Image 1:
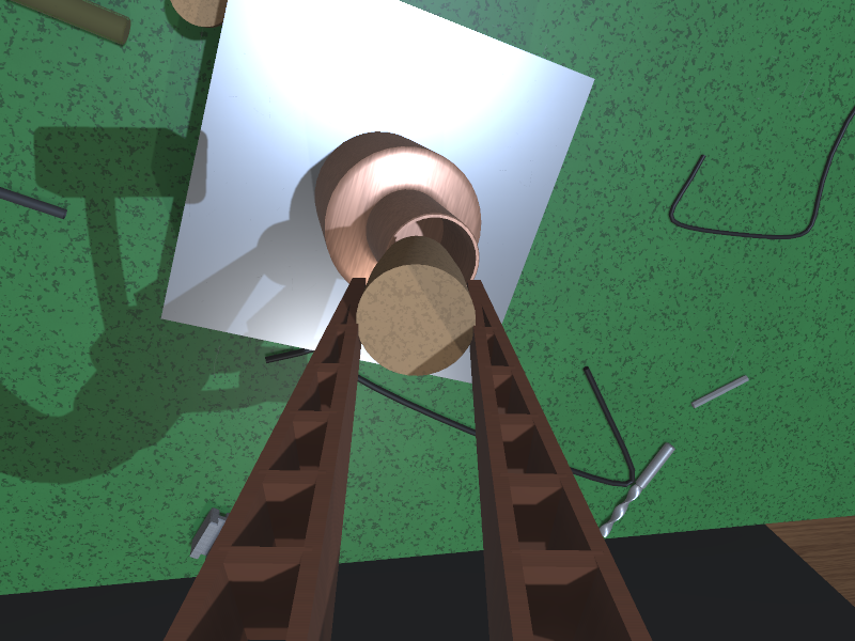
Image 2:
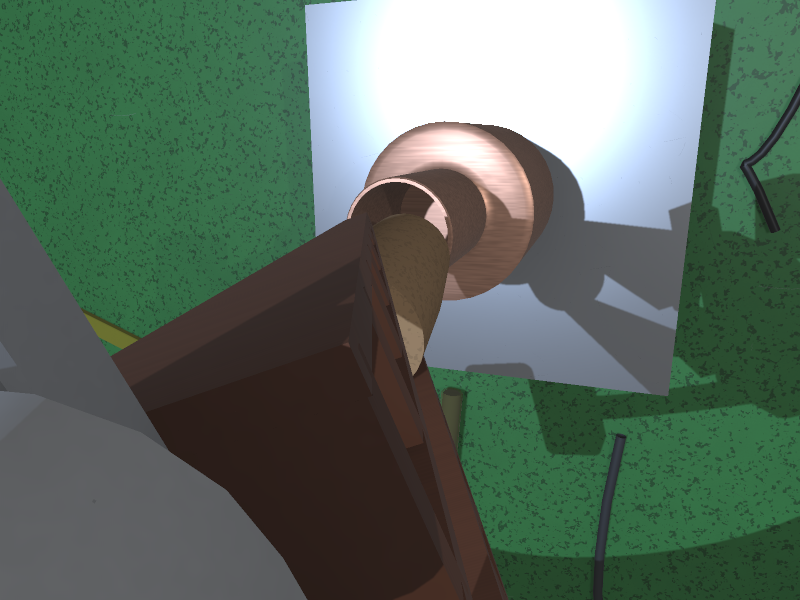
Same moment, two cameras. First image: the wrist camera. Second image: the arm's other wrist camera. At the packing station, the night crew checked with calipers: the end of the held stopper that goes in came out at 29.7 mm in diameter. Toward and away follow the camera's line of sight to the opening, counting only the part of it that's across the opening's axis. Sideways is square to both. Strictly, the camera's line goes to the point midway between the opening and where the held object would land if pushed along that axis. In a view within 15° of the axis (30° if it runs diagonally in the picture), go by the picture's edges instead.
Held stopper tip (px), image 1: (416, 271)
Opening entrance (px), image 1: (432, 261)
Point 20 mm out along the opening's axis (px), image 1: (447, 279)
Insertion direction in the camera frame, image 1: [-0.22, -0.36, 0.91]
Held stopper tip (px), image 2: (407, 254)
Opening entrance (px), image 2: (397, 235)
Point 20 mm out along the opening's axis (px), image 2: (370, 247)
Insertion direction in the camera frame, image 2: [0.34, -0.25, 0.91]
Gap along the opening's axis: 3 mm
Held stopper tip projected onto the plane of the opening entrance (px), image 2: (410, 253)
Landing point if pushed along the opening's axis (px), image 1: (415, 269)
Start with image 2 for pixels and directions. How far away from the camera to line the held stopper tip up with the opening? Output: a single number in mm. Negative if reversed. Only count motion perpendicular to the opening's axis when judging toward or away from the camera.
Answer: +1
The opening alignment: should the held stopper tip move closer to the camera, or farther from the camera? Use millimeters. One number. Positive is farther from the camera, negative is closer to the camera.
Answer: +1
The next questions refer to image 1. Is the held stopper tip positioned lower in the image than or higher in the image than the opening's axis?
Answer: Lower
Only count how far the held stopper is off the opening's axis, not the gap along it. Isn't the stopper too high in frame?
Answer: No
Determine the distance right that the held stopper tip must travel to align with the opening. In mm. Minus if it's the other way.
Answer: +6
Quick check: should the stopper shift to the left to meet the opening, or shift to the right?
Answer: It should shift to the right.
